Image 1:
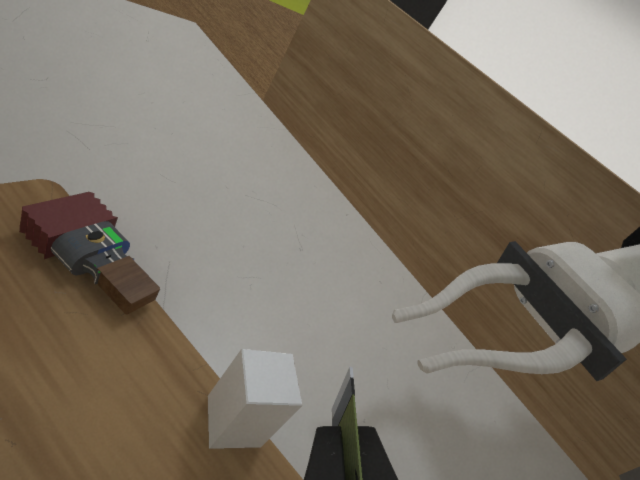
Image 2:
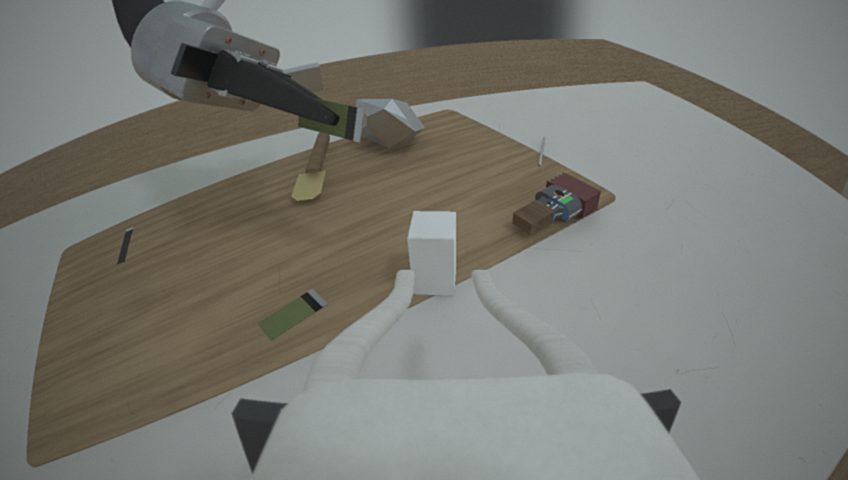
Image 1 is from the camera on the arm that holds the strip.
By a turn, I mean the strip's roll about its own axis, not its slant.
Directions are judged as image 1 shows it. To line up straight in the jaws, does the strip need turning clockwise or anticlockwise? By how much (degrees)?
15.0° anticlockwise
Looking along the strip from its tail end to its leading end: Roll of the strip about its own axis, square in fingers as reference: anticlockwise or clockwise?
Clockwise
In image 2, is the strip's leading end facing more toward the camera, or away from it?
Toward
